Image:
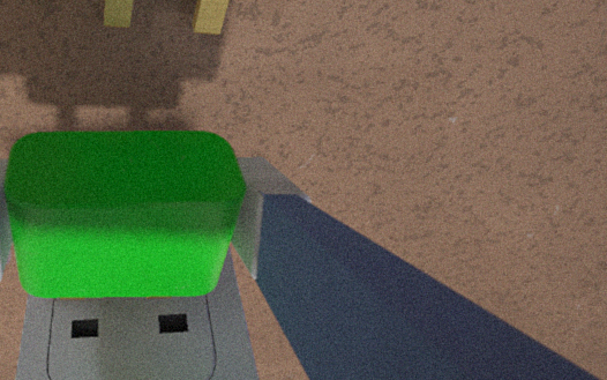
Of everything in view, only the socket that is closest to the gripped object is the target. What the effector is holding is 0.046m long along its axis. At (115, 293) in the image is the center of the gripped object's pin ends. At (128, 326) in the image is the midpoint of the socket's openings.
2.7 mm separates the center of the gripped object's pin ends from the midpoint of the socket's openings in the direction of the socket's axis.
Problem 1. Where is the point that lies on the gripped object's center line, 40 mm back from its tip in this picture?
(122, 186)
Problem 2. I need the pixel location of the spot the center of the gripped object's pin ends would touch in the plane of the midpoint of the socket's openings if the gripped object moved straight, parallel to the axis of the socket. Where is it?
(116, 298)
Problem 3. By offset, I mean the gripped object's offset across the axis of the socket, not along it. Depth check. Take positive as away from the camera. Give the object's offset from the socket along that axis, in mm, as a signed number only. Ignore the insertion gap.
+8.0
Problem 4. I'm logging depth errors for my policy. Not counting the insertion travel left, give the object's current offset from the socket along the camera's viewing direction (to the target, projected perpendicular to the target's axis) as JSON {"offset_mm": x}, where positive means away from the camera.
{"offset_mm": 8.0}
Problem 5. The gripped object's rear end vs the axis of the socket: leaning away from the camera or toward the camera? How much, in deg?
Toward, 2°
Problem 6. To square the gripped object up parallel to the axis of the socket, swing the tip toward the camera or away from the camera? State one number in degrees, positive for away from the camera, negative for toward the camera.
-2
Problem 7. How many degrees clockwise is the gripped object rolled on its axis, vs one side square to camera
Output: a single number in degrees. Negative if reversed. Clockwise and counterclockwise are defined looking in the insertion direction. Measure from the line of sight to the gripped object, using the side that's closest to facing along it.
-6
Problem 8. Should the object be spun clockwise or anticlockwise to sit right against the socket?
clockwise
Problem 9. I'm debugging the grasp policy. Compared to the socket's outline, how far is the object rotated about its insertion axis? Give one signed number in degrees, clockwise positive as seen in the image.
-3°
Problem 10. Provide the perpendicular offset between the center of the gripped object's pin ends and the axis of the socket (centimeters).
0.81 cm
